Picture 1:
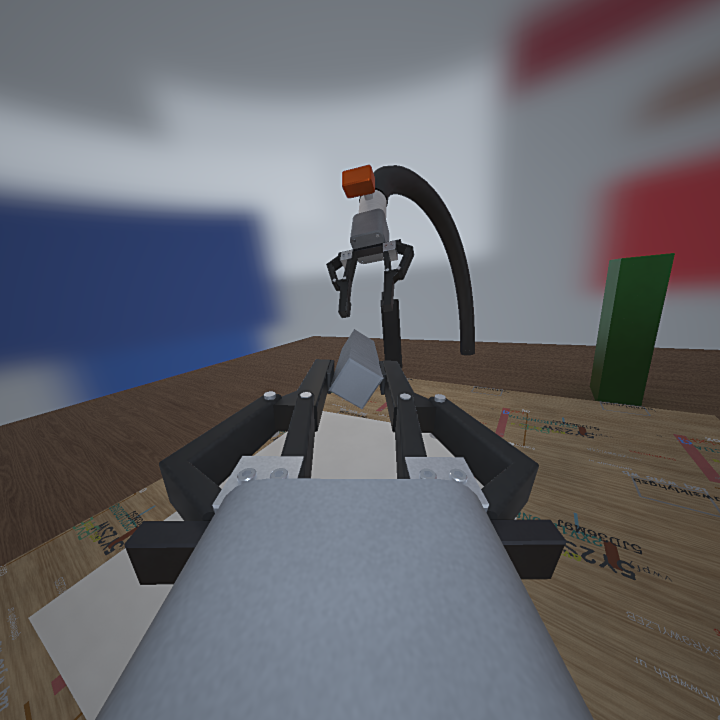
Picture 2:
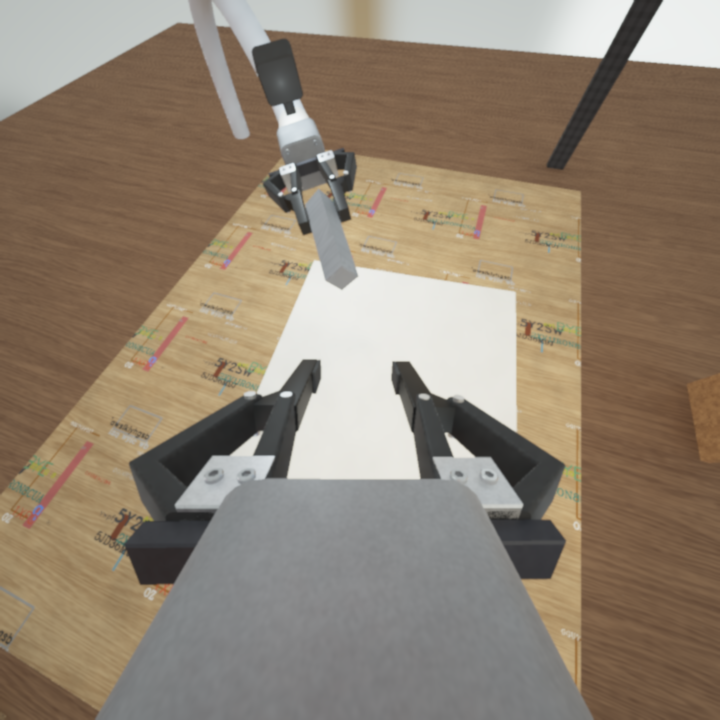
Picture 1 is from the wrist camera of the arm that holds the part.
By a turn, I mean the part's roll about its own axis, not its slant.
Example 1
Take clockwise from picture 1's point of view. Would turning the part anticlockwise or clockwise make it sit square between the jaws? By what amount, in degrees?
31 degrees anticlockwise
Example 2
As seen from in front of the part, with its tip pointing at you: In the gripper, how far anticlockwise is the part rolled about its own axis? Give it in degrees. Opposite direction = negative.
31
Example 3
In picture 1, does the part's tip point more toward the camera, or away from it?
away
